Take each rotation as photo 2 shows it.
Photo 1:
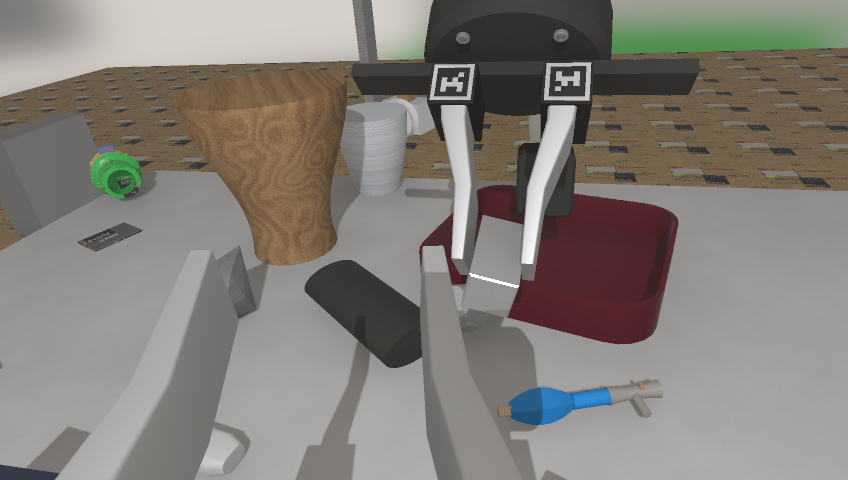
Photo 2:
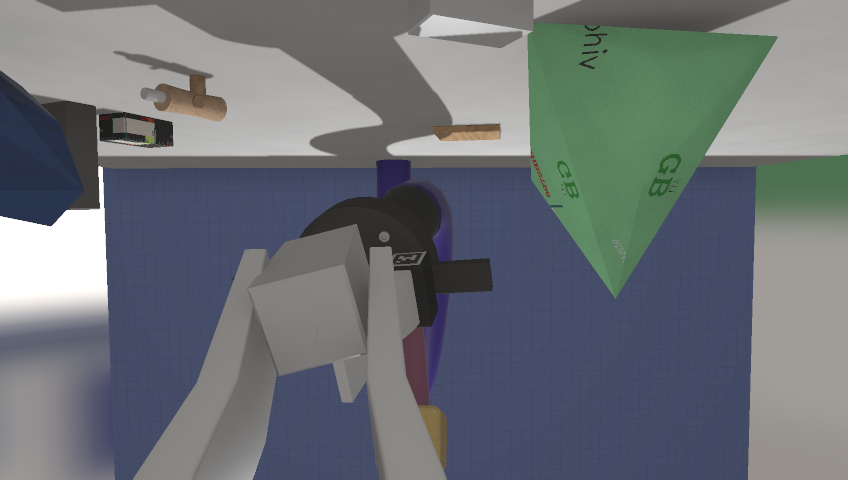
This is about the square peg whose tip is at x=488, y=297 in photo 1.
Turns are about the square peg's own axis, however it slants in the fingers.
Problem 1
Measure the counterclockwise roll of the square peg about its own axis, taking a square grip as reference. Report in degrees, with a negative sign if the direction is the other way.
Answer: 13.6
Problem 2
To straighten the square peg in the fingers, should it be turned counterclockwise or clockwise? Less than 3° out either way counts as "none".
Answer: Clockwise
